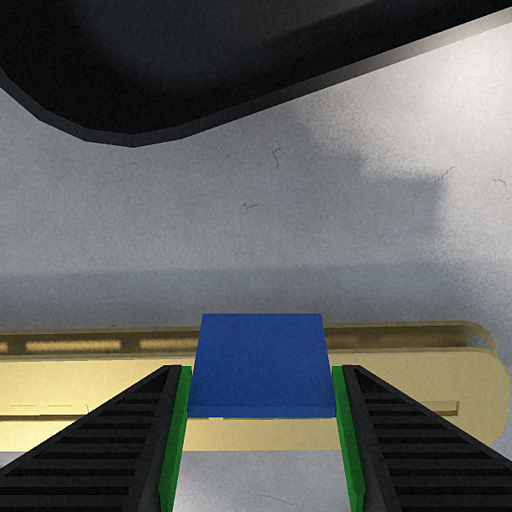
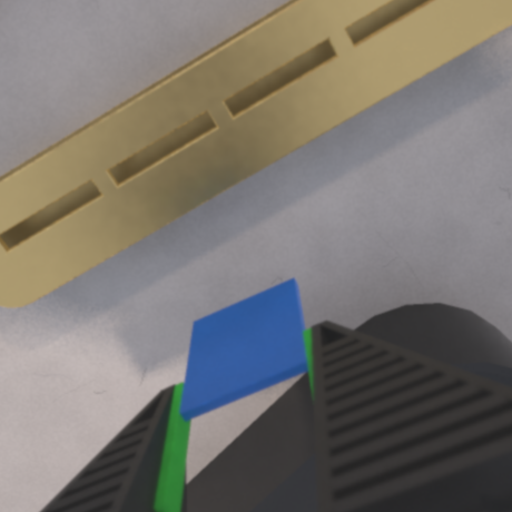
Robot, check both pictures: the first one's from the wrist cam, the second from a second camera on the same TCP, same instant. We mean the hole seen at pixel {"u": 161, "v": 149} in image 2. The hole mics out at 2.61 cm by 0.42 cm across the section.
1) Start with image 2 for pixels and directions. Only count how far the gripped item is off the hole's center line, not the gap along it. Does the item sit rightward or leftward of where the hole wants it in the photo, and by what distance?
Rightward, 18 mm

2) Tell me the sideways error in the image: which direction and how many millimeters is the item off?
Right, 18 mm

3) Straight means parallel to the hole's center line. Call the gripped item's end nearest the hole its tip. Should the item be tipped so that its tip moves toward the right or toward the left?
Its tip should move toward the left.

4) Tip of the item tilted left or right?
Right

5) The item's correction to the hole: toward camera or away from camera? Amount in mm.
Toward camera, 30 mm.

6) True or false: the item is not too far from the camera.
False

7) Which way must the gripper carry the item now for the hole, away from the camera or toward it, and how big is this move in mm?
Toward the camera, 30 mm.

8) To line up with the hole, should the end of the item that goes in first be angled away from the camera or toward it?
away

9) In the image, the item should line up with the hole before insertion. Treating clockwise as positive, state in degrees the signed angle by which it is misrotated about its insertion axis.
+4°

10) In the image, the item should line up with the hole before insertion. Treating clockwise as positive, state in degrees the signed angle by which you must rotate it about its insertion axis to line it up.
-4°

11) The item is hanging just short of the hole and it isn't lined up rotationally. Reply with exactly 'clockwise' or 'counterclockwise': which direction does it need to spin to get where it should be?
counterclockwise
